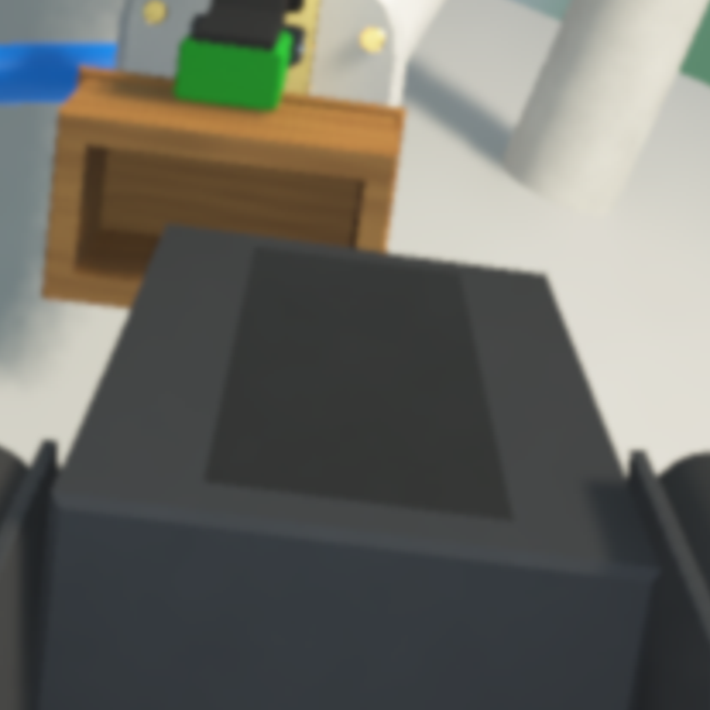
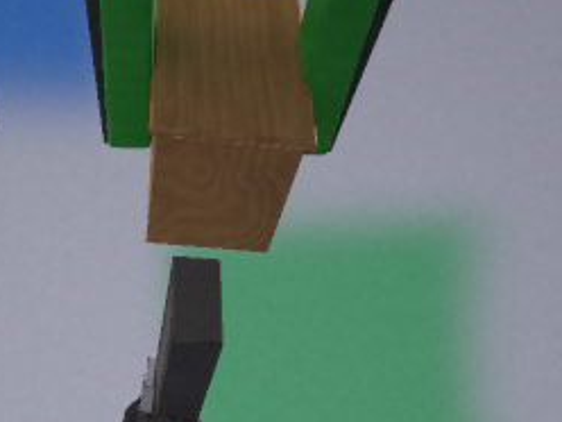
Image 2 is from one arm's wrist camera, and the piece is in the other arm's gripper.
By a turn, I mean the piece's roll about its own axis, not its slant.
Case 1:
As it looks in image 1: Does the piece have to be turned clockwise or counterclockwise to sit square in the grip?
counterclockwise

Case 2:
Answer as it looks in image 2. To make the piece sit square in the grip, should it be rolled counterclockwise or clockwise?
clockwise

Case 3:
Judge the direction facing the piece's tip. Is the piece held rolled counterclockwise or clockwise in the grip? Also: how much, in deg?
7 degrees counterclockwise

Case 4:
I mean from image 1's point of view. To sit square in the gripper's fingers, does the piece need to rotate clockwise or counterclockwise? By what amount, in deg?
7 degrees counterclockwise
